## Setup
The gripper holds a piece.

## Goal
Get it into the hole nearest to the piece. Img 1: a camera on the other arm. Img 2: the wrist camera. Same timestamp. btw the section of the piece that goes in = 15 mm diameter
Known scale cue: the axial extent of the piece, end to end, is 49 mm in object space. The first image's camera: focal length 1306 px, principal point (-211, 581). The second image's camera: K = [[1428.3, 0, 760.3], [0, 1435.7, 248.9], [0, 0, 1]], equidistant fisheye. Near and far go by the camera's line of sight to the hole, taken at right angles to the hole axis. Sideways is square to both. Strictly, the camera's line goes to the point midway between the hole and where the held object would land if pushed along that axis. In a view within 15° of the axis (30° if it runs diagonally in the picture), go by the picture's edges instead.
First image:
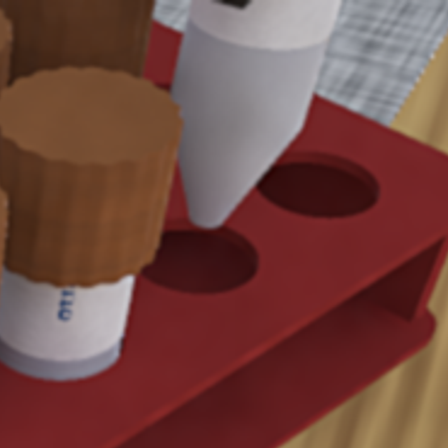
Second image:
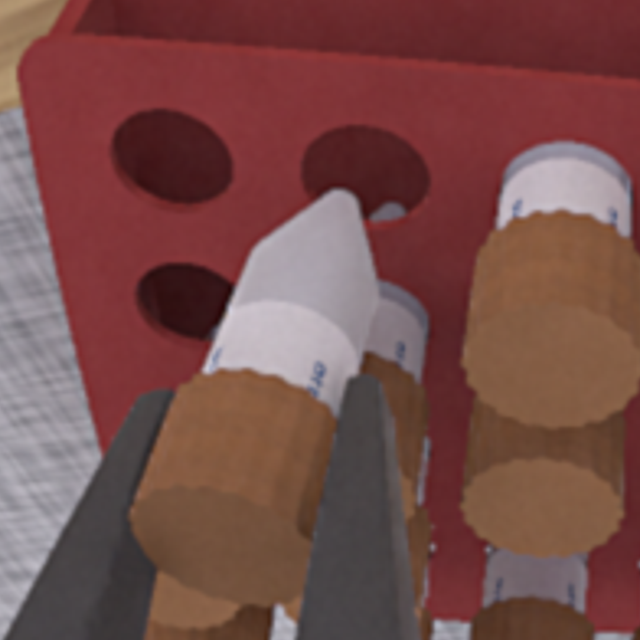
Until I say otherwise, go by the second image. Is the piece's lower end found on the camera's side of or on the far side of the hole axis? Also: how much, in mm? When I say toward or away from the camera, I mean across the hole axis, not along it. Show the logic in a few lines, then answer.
The second image: tip at (341, 202), hole at (365, 178)
The first image: tip at (205, 219), hole at (192, 255)
Let g be the gap along the axis, d the offset away from the second image's camera, and s the offset to the right in the second image
s ≈ -2.0 mm
In the second image it looks 3.3 mm out along the axis: 0.65 g + 0.76 d + 0.01 s = 3.3
In the first image it looks 0.5 mm across the axis (right is positive): -0.7 d - 0.72 s = 0.5
Solving: g = 3.5 mm, d = 1.3 mm
=> Far side, 1.3 mm
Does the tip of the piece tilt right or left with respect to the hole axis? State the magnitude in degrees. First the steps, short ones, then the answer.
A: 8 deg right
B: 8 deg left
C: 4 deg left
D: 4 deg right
Tip at (341, 202)
30 mm back along its center line: (273, 395)
If it were straight, that would be at (294, 395)
The difference has a component of 19.8 px left
At about 9.79 px/mm, that's 19.8 / 9.79 = 2.0 mm
Its tail end leans asin(2.0 / 30) = 4° that way, so its tip points right
=> D
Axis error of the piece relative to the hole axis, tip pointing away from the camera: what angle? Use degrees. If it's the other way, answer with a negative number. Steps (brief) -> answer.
Tip at (341, 202)
30 mm back along its center line: (273, 395)
If it were straight, that would be at (294, 395)
The difference has a component of 5.5 px away from the camera
At about 6.46 px/mm, that's 5.5 / 6.46 = 0.9 mm
Its tail end leans asin(0.9 / 30) = 2° that way, so its tip points towards the camera
=> -2
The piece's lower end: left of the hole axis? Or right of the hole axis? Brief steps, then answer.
Tip at (341, 202), hole at (365, 178)
Gap along the axis ≈ 3.7 mm
Pushed straight in, it lands at (347, 182)
Its miss has a component of 16.5 px left
Scale that way ≈ 8.41 px/mm
Offset = 16.5 / 8.41 = 2.0 mm
=> Left
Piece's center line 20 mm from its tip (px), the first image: (249, 56)
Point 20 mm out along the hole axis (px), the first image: (228, 102)
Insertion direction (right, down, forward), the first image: [0.04, 0.66, 0.75]
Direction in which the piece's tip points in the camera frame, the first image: [-0.01, 0.70, 0.72]
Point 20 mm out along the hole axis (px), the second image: (336, 297)
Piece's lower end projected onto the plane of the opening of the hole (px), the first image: (199, 245)
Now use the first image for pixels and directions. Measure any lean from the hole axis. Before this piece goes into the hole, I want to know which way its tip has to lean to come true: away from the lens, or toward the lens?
Away from the lens
